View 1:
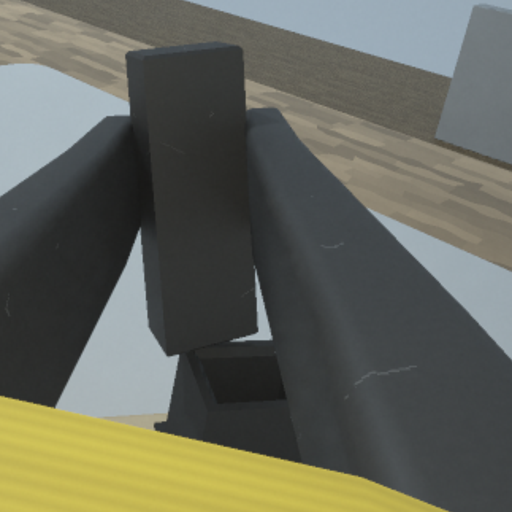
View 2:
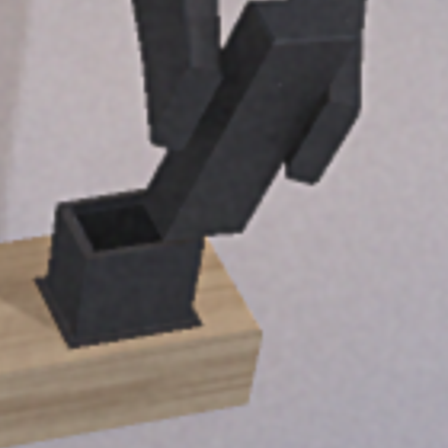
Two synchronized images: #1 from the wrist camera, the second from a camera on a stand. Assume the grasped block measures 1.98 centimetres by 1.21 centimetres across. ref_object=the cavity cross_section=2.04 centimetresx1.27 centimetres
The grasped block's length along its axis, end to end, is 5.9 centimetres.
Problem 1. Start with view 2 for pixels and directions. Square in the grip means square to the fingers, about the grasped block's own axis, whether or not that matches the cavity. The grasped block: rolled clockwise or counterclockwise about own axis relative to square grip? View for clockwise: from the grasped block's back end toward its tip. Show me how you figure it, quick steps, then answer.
Across its tip, its midline runs from [180, 199] to [200, 236]
Square in the fingers, that would run from [190, 199] to [190, 236]
So it's rolled about 24° counterclockwise
=> counterclockwise

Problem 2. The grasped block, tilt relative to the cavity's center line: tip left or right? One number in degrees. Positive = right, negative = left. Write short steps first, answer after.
Tip at [190, 217]
50 mm back along its center line: [284, 51]
If it were straight, that would be at [224, 25]
The difference has a component of 63.5 px right
At about 5.08 px/mm, that's 63.5 / 5.08 = 12.5 mm
Its back end leans asin(12.5 / 50) = 14° that way, so its tip points left
=> -14

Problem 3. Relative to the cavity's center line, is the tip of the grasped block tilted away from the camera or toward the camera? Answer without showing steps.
away

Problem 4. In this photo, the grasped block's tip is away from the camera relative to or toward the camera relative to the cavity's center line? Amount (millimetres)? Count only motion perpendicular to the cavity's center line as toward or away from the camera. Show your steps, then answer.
View 2: tip at [190, 217], cavity at [130, 221]
View 1: tip at [202, 332], cavity at [256, 372]
Let g be the gap along the axis, d the offset away from view 2's camera, and s the offset to the right in view 2
s ≈ 12.5 mm
In view 2 it looks 2.4 mm out along the axis: 0.77 g + 0.64 d - 0.01 s = 2.4
In view 1 it looks 4.2 mm out along the axis: 0.79 g - 0.61 d - 0.03 s = 4.2
Solving: g = 4.6 mm, d = -1.6 mm
=> toward, 1.6 mm

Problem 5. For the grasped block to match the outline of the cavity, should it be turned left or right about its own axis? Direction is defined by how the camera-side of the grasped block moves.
left

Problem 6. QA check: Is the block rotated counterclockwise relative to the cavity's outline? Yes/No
Yes
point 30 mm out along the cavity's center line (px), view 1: [287, 243]
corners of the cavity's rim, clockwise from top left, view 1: [200, 352], [289, 349], [314, 392], [219, 397]
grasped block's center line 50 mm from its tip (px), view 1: [186, 96]
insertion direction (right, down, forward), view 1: [-0.16, 0.94, 0.29]
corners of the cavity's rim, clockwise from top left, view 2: [75, 210], [164, 195], [185, 232], [95, 247]
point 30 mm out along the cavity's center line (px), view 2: [147, 110]
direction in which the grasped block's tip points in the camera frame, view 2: [-0.23, 0.57, 0.79]
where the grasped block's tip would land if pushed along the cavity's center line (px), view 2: [187, 234]
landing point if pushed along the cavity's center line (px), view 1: [198, 350]

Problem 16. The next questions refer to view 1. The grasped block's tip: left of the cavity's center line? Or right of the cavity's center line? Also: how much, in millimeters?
left, 12.5 mm

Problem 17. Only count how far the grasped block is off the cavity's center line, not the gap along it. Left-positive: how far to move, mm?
-12.5 mm
